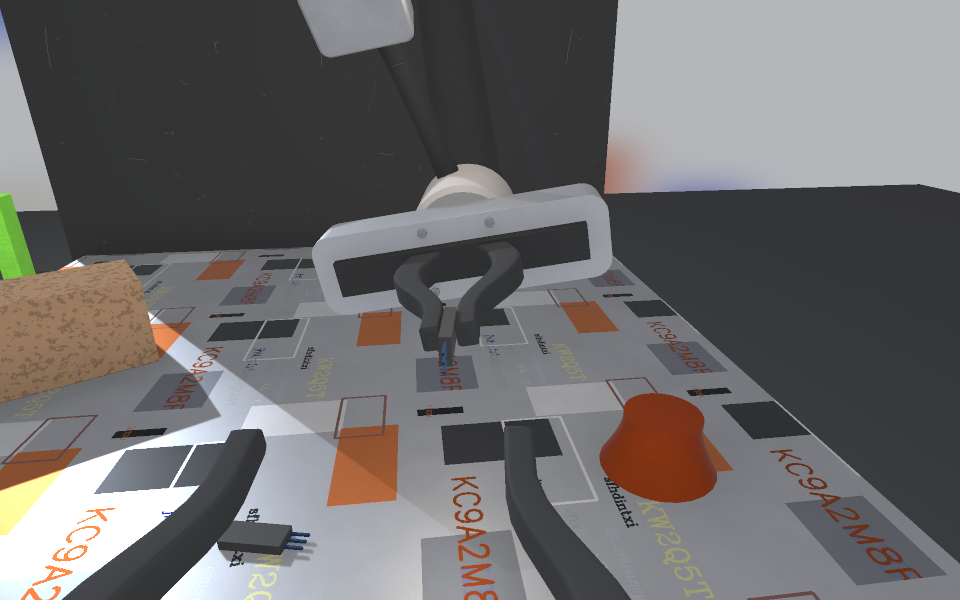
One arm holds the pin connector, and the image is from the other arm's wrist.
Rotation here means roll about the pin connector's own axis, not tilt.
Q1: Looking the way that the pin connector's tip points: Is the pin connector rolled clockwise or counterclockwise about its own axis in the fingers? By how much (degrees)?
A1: Counterclockwise, 9°
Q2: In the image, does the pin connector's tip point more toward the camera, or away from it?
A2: Toward
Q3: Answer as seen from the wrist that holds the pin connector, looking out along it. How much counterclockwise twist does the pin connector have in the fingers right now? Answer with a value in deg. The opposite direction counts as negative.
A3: 9
